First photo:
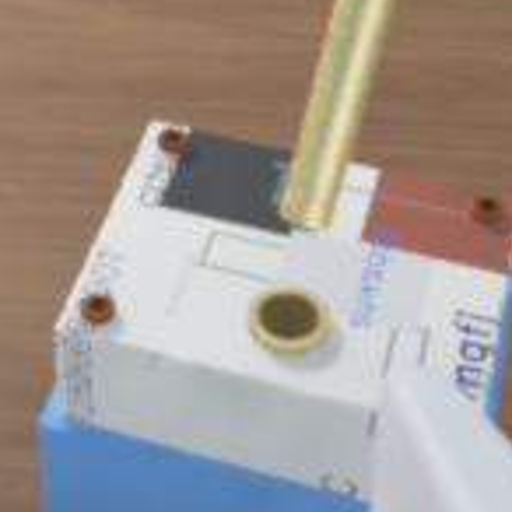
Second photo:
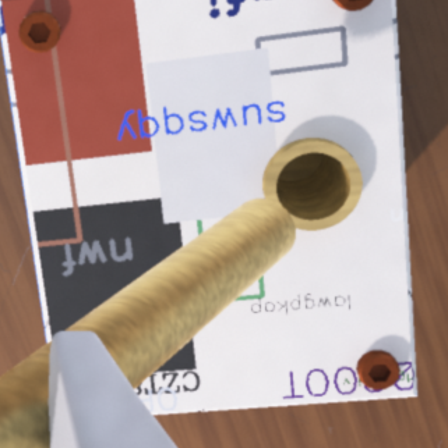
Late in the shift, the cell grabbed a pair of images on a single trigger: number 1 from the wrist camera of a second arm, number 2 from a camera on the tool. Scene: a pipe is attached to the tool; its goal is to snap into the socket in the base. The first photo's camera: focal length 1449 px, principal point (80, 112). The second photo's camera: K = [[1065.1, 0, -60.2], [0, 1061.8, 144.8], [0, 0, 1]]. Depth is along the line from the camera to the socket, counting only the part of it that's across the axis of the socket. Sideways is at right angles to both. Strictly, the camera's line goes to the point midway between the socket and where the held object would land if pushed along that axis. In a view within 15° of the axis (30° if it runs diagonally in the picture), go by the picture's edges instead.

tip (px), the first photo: (305, 218)
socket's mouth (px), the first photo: (288, 315)
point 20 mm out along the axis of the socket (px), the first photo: (298, 228)
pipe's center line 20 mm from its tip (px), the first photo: (338, 98)
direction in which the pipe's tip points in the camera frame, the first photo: [-0.21, 0.94, 0.29]
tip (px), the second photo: (263, 229)
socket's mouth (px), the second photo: (313, 186)
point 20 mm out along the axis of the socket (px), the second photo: (344, 238)
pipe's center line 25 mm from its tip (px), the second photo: (181, 294)
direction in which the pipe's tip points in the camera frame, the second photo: [0.59, -0.22, 0.77]
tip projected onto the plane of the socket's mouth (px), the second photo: (249, 195)
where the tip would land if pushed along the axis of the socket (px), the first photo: (298, 276)
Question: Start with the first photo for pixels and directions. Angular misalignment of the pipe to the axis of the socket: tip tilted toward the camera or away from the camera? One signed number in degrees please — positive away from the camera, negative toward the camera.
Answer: -27.0
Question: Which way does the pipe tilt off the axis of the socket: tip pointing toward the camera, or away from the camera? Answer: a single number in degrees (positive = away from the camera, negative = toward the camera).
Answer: -27.0
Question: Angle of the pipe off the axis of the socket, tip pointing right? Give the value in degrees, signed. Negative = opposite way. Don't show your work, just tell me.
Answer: -8.0
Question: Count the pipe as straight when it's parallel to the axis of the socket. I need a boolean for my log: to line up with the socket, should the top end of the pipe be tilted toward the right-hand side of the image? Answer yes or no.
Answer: no
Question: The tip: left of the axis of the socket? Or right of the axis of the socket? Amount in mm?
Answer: 1 mm right
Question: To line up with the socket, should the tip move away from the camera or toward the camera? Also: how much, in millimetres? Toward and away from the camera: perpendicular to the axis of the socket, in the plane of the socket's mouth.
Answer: 9 mm toward
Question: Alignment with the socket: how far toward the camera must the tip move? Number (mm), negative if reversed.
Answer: 9
